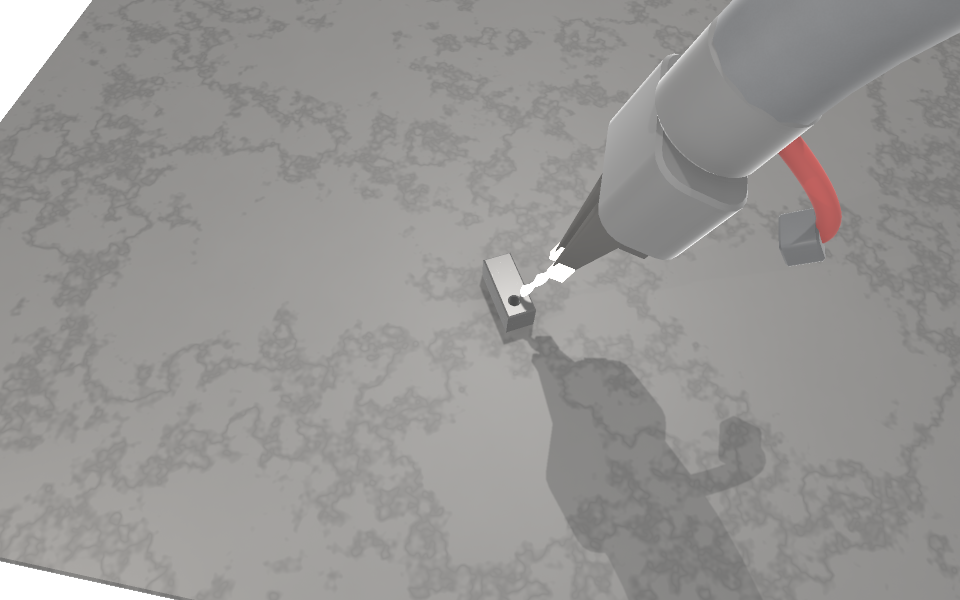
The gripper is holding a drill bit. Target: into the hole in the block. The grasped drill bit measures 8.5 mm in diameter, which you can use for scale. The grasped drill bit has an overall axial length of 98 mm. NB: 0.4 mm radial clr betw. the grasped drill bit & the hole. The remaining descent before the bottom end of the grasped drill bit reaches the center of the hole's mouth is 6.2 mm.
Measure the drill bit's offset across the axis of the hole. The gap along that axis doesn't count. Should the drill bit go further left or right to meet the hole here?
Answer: left

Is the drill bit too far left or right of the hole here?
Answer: right

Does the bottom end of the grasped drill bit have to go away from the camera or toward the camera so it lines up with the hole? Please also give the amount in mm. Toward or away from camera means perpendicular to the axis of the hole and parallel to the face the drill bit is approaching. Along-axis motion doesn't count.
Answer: 5.2 mm toward

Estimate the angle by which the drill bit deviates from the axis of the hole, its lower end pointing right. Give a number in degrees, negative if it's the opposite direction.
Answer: -28.5

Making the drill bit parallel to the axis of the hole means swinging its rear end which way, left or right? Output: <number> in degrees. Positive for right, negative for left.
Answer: -28.5
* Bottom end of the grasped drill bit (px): (522, 292)
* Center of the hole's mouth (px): (514, 300)
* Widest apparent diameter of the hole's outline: 11 px
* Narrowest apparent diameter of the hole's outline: 10 px
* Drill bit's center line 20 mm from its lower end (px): (536, 282)
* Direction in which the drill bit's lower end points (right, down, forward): [-0.50, 0.40, 0.77]
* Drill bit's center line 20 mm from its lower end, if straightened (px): (524, 279)
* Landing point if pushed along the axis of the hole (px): (521, 296)
